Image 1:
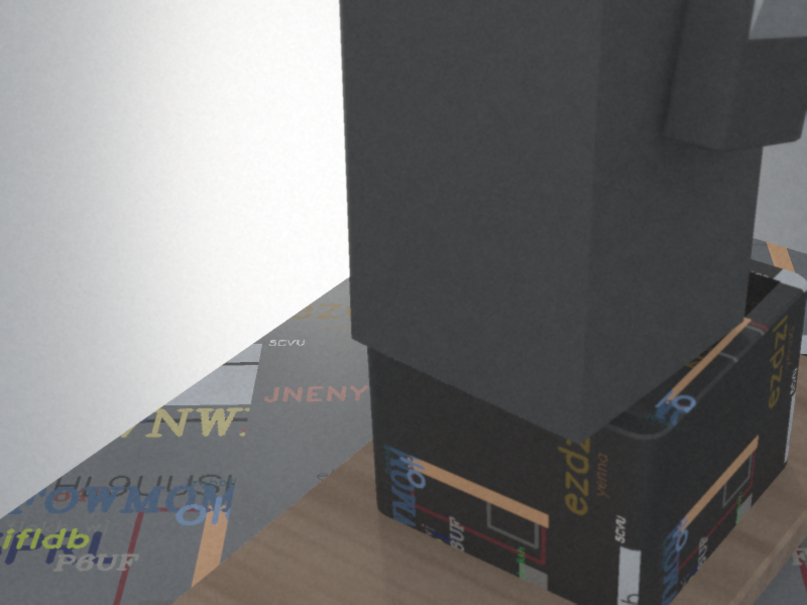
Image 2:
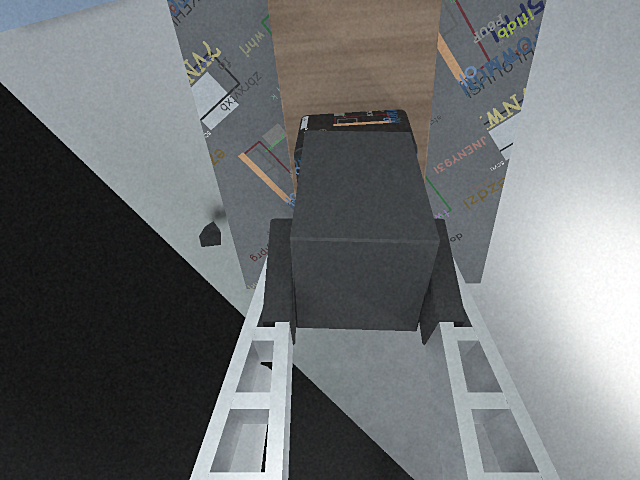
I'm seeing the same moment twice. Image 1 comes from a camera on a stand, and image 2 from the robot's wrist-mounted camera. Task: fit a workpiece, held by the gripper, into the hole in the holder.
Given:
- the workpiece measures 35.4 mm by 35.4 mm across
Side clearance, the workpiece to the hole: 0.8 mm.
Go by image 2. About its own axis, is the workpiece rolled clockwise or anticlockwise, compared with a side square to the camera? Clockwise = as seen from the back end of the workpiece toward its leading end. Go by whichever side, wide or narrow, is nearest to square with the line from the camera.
clockwise
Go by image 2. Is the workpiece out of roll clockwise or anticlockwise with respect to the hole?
clockwise
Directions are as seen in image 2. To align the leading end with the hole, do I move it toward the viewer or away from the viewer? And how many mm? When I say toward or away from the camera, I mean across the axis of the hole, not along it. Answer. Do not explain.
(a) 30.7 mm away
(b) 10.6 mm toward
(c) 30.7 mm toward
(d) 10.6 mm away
d
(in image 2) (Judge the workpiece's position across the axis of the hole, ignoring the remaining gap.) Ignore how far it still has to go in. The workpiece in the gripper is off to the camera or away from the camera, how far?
To the camera, 10.6 mm.
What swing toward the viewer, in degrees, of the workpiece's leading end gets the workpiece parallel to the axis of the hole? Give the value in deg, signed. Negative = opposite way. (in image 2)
-2
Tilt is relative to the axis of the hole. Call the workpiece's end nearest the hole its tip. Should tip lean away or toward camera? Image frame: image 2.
away
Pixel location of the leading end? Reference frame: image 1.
[548, 333]
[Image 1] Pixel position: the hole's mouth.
[589, 302]
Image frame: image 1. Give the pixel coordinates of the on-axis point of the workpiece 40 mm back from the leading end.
[559, 34]
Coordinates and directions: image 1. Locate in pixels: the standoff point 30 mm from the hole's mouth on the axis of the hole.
[595, 93]
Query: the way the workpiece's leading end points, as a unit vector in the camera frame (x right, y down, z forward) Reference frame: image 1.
[0.02, 0.86, 0.50]
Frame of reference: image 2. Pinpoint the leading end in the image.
[354, 175]
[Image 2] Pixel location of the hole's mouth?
[356, 198]
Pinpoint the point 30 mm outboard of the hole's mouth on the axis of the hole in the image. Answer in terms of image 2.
[358, 248]
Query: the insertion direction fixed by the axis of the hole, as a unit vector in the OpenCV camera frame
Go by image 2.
[0.04, -0.63, 0.78]
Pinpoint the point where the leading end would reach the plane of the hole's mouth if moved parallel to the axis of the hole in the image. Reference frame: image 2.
[354, 173]
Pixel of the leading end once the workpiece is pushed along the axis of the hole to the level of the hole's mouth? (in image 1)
[548, 340]
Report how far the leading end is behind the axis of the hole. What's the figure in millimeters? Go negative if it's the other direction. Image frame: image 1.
-9.3
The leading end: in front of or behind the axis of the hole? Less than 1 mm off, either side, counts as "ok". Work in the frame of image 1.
in front
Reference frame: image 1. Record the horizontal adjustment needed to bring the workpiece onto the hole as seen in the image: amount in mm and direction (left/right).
5.2 mm right
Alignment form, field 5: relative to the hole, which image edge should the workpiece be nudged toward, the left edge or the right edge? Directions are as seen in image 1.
Right edge
